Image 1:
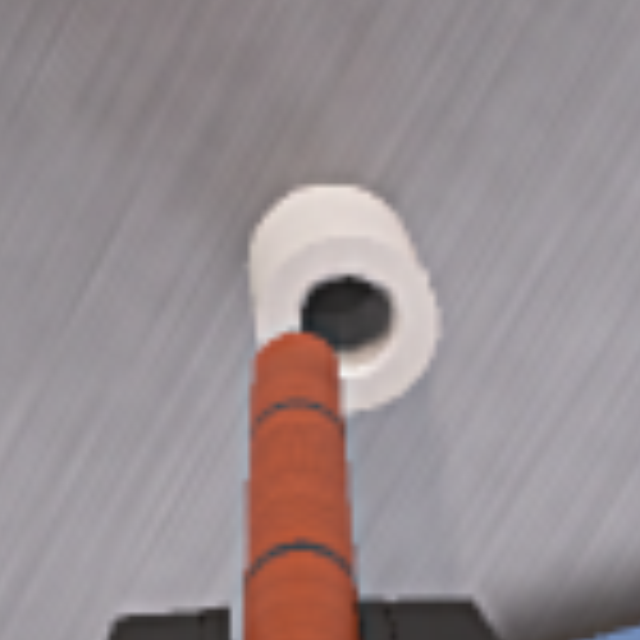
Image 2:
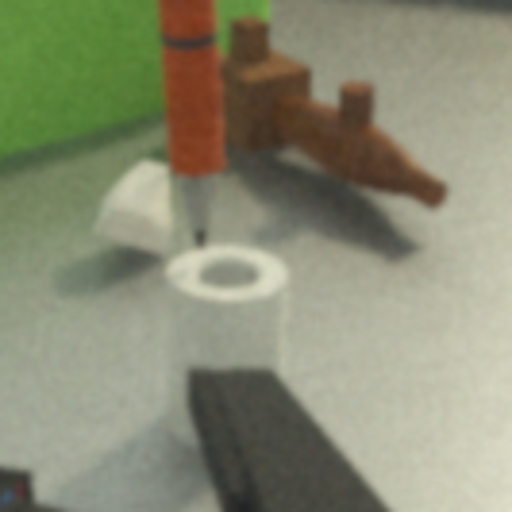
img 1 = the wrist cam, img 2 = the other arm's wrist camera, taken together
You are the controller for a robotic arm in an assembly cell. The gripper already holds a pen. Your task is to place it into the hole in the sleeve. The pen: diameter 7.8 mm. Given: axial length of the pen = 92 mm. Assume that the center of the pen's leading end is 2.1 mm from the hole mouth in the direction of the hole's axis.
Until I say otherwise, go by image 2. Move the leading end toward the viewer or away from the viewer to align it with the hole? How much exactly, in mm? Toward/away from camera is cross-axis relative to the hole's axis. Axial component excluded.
Toward, 3 mm
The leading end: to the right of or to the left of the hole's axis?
Left
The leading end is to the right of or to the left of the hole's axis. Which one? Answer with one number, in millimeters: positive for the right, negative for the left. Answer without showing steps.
-4
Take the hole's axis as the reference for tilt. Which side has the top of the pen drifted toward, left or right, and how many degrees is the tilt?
Left, 3°
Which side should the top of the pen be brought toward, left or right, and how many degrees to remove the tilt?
Right, 3°
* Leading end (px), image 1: (294, 332)
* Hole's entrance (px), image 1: (347, 324)
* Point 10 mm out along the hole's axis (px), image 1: (355, 352)
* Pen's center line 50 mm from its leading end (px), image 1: (299, 531)
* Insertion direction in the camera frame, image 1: [0.03, -0.38, 0.92]
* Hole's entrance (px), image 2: (227, 272)
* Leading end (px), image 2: (201, 248)
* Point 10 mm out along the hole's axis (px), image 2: (229, 208)
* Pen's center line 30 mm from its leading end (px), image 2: (189, 49)
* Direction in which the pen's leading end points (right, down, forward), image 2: [0.12, 0.86, 0.49]
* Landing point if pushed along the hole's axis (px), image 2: (201, 261)
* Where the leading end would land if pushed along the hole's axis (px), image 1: (293, 326)
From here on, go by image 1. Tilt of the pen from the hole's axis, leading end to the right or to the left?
Right
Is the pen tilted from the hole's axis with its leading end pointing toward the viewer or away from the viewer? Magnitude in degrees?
Toward, 1 degree
